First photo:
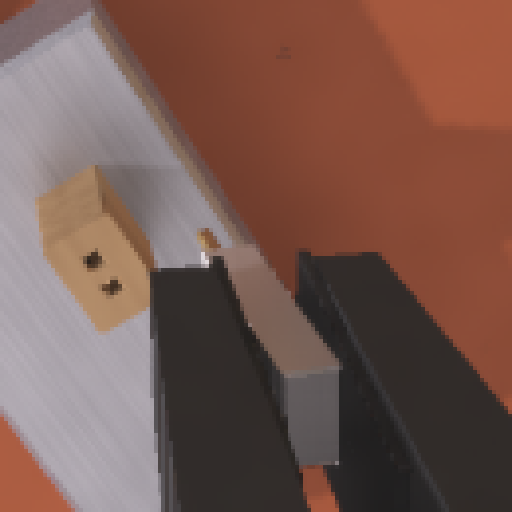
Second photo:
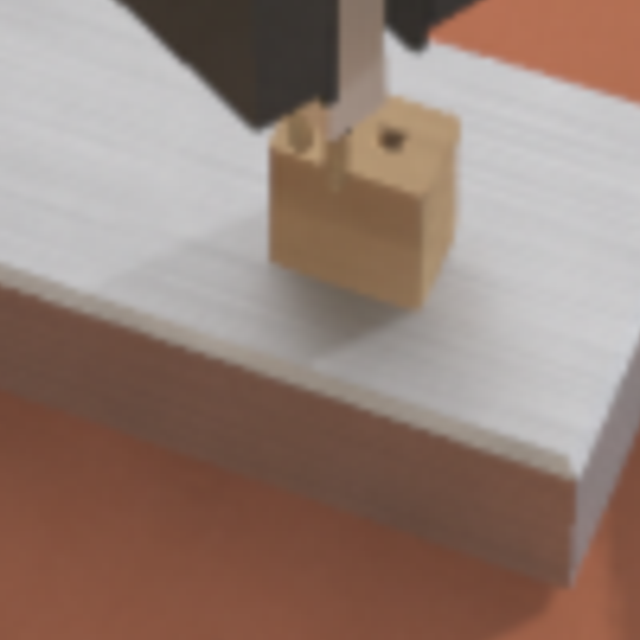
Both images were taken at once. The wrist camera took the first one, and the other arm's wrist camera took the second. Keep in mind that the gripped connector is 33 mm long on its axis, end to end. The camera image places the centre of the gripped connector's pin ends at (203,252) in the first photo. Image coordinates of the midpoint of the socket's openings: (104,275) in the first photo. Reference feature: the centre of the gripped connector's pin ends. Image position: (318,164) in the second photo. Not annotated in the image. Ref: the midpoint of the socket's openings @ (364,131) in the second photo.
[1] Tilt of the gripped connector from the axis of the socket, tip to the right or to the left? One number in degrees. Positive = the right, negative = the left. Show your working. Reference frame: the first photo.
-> Tip at (203,252)
30 mm back along its center line: (299,399)
If it were straight, that would be at (264,428)
The difference has a component of 41.1 px to the right
At about 13.38 px/mm, that's 41.1 / 13.38 = 3.1 mm
Its back end leans asin(3.1 / 30) = 6° that way, so its tip points to the left
Final answer: -6

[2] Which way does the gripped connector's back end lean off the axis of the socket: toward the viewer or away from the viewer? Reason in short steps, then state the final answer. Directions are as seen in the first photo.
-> If it were straight, the gripped connector would be seen about 28° from end-on
It's seen about 26° from end-on
Its back end leans 28 - 26 = 2° toward the viewer, so its tip points away from the viewer
Final answer: Toward

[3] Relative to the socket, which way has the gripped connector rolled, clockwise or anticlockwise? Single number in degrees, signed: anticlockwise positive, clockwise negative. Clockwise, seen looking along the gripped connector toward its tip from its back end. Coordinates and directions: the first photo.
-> -29

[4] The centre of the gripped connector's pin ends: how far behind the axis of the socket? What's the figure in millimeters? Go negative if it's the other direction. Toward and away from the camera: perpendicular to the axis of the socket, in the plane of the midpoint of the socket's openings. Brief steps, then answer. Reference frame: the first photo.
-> The first photo: tip at (203,252), socket at (104,275)
The second photo: tip at (318,164), socket at (364,131)
Let g be the gap along the axis, d the offset away from the first photo's camera, and s the offset to the right in the first photo
s ≈ 9.5 mm
In the first photo it looks -0.1 mm out along the axis: 0.46 g + 0.88 d - 0.05 s = -0.1
In the second photo it looks -2.2 mm out along the axis: 0.66 g + 0.45 d - 0.6 s = -2.2
Solving: g = 7.8 mm, d = -3.6 mm
Final answer: -3.6
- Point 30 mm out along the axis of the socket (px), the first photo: (141,443)
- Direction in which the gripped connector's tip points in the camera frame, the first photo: [-0.13, -0.33, 0.93]
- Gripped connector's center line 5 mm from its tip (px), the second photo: (317,118)
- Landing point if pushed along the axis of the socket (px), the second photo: (317,244)
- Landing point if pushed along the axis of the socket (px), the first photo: (191,216)
